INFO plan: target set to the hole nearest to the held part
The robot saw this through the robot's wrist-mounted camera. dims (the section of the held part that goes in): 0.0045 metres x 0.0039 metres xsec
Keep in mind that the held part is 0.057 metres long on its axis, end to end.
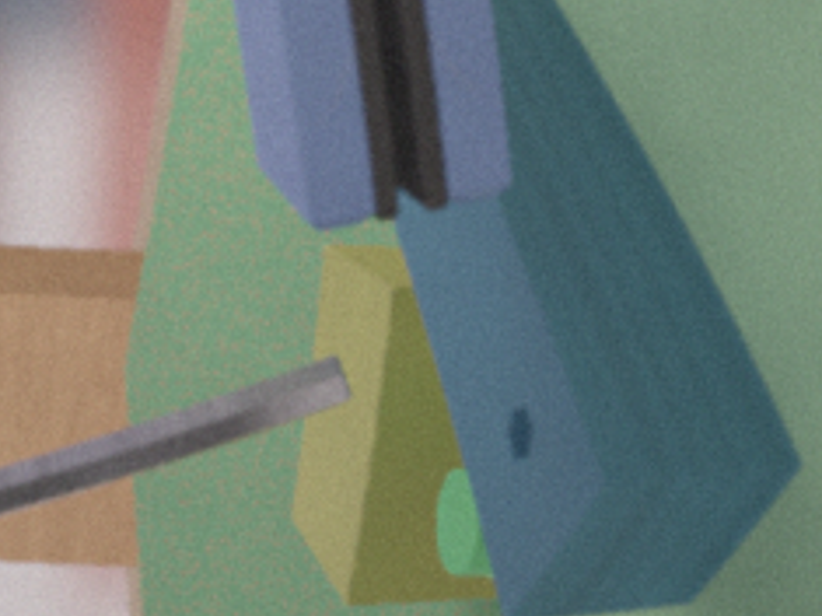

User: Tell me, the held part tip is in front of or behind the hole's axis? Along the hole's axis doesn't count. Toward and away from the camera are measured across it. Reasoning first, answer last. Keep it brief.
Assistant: Tip at (345, 376), hole at (518, 434)
Gap along the axis ≈ 14.6 mm
Pushed straight in, it lands at (503, 375)
Its miss has a component of 16.2 px away from the viewer
Scale that way ≈ 5.04 px/mm
Offset = 16.2 / 5.04 = 3.2 mm
So: Behind
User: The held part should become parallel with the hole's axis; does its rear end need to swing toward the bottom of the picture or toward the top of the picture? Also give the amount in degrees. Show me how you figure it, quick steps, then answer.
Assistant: Tip at (345, 376)
20 mm back along its center line: (117, 456)
If it were straight, that would be at (106, 372)
The difference has a component of 84.3 px toward the bottom of the picture
At about 12.1 px/mm, that's 84.3 / 12.1 = 7.0 mm
Its rear end leans asin(7.0 / 20) = 20° that way, so its tip points toward the top of the picture
So: 20° up
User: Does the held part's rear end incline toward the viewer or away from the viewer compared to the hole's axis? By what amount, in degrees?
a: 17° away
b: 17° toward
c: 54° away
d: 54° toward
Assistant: a
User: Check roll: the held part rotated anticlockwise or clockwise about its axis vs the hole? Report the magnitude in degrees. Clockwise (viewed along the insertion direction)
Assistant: Hard to tell from this view: somewhere between 9° clockwise and 21° anticlockwise. I'd look again from closer, or from another side.
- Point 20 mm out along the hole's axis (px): (291, 438)
